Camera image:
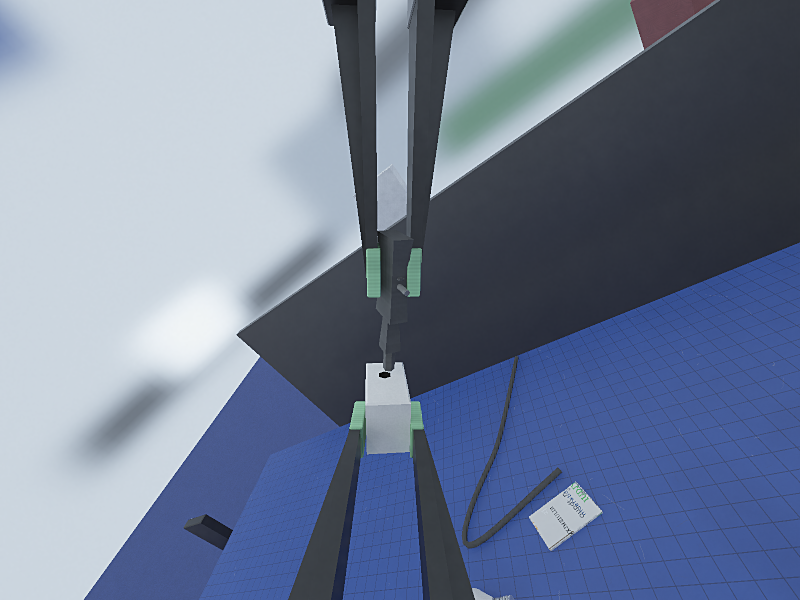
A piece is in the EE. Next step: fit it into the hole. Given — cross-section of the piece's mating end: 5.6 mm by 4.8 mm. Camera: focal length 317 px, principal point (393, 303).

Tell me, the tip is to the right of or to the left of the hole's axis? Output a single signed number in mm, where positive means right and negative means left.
1.9

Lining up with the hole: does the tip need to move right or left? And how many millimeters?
left, 1.9 mm

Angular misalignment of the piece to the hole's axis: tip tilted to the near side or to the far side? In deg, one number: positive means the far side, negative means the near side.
6

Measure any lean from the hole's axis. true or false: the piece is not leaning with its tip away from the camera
false

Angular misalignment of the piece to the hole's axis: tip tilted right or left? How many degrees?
left, 2°

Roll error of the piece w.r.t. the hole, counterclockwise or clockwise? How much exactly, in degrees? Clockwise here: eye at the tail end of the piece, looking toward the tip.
Hard to tell from this view: somewhere between 9° clockwise and 28° counterclockwise. I'd look again from closer, or from another side.

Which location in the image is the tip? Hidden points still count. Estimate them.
(388, 368)

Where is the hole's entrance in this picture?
(384, 374)

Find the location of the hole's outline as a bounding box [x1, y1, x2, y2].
[378, 371, 390, 378]

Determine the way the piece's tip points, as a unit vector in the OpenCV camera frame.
[-0.04, 0.90, 0.43]

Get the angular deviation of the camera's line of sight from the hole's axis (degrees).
58°

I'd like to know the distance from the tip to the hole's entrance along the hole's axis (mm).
2.9 mm

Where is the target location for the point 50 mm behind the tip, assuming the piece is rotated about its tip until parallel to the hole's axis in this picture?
(388, 266)

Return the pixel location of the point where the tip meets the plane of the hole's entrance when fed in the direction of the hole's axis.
(388, 373)

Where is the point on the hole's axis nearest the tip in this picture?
(384, 369)
